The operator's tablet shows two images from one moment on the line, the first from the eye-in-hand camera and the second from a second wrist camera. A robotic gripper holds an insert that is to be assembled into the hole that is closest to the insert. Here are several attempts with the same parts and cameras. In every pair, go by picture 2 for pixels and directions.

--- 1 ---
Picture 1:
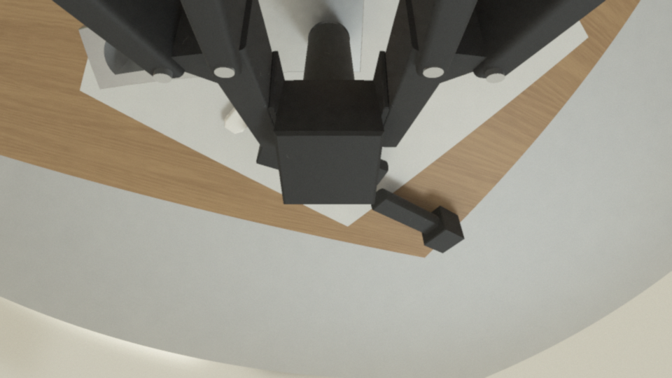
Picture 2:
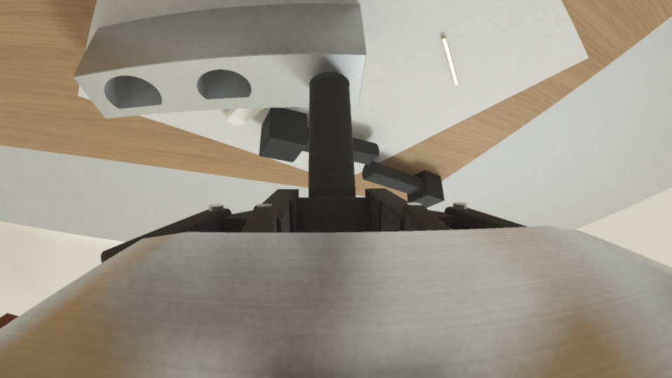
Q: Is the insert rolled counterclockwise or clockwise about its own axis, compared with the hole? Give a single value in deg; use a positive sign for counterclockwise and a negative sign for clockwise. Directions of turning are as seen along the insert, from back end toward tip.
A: 0
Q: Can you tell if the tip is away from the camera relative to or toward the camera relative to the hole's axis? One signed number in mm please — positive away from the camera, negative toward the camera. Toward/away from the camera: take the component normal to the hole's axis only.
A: 0
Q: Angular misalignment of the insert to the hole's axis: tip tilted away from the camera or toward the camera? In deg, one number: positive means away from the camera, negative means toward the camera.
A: 0
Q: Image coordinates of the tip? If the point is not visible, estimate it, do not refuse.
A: (329, 88)
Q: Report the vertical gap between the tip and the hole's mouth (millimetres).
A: 2

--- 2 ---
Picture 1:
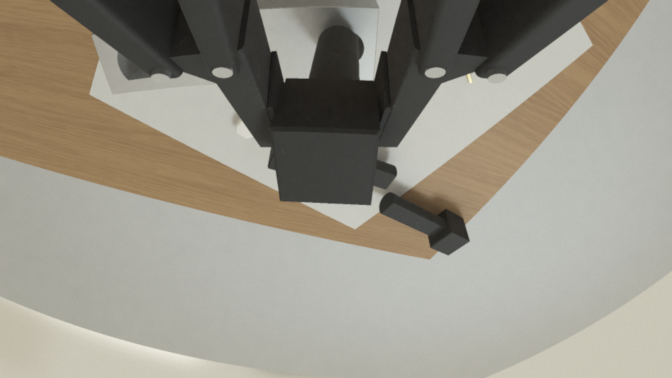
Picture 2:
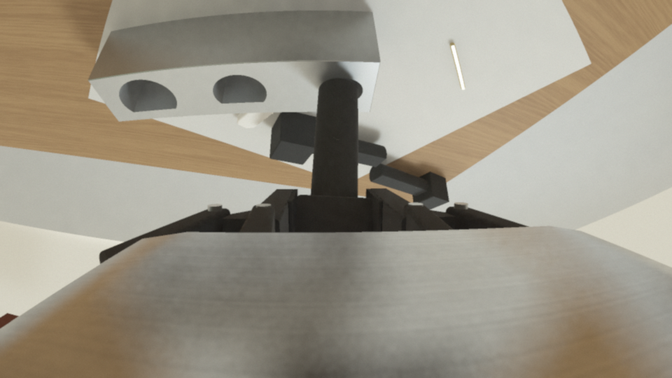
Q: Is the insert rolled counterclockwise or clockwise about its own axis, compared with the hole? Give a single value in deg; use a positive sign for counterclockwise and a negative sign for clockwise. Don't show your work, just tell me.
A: 0
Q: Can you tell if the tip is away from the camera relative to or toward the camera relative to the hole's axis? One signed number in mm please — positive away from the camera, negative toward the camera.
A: -5
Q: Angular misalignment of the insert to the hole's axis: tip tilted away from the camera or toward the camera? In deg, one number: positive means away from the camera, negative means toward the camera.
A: 2
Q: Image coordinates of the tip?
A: (338, 90)
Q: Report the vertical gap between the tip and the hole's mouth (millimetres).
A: 3

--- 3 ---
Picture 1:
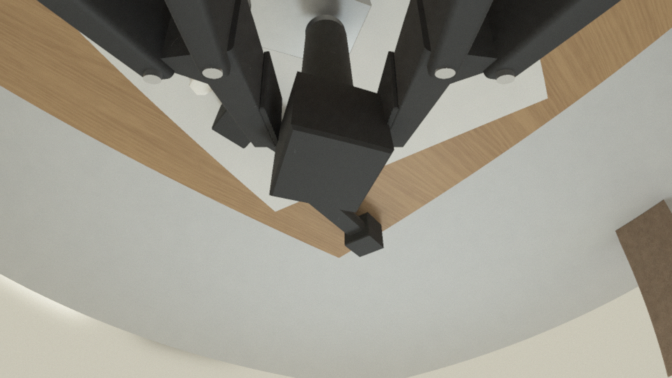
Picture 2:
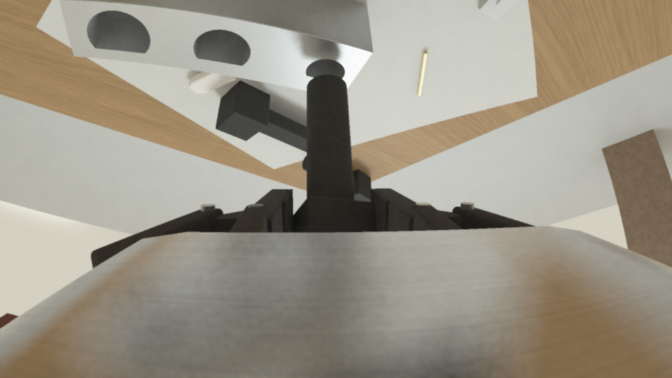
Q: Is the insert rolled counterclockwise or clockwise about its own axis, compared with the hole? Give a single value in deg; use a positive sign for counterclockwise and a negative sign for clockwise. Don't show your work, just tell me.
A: 2
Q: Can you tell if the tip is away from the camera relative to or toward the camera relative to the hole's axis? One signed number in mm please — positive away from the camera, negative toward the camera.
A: -2
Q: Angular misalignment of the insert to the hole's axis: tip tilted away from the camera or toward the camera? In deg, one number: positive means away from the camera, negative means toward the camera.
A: -1
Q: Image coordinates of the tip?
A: (326, 86)
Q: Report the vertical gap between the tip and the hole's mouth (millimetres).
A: 12

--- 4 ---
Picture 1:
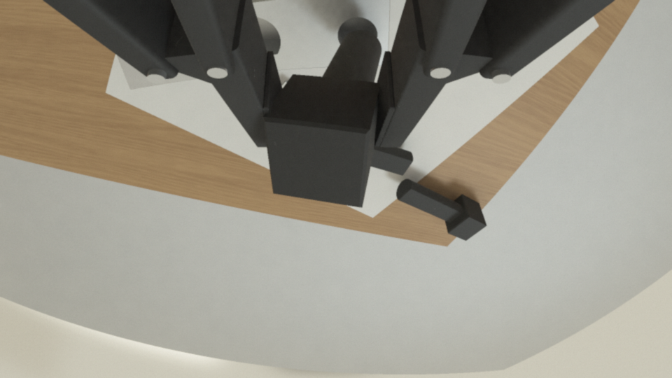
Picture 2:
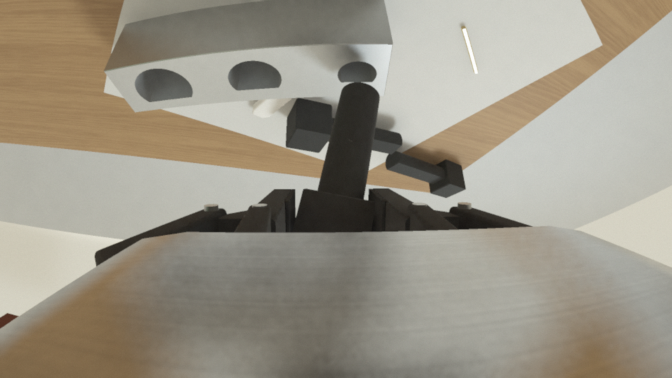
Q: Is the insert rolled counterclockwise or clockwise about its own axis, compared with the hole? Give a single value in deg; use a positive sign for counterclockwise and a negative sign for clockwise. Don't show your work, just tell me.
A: -3
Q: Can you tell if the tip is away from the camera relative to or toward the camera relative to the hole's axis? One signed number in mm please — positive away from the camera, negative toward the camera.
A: 3
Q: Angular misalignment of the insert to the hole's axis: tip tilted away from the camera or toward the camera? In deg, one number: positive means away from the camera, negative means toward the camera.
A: 5
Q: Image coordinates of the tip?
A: (360, 95)
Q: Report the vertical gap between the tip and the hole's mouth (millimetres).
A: 13
